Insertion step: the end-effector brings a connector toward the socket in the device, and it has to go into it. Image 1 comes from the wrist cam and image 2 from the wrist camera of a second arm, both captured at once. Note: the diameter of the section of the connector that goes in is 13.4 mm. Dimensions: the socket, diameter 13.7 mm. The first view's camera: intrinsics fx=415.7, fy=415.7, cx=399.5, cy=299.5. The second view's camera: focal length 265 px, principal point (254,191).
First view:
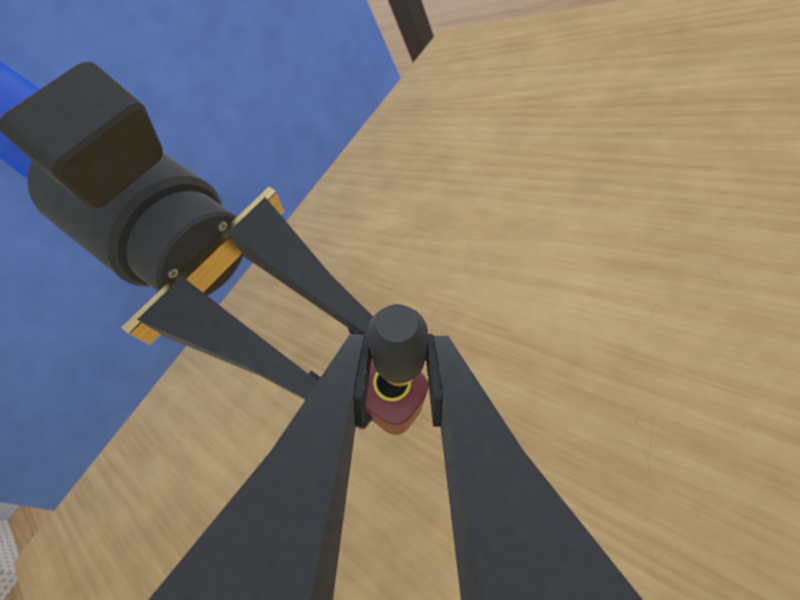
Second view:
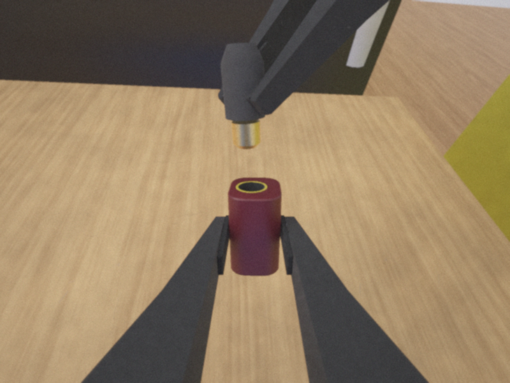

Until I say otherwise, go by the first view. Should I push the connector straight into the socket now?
No. Tilt the connector's back end 4° toward the bottom of the picture, pivoting on its leading end. Shift the connector 3.2 mm to the left. Then push it straight in.
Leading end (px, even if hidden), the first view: (399,369)
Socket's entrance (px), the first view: (392,382)
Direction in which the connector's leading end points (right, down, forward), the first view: [0.02, 0.46, 0.89]
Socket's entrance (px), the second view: (251,186)
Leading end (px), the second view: (247,146)
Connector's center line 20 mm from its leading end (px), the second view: (244,103)
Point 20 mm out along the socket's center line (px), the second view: (251,147)
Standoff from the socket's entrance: 20.1 mm
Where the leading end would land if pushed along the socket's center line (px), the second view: (247,185)
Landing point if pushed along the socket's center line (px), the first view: (399,381)
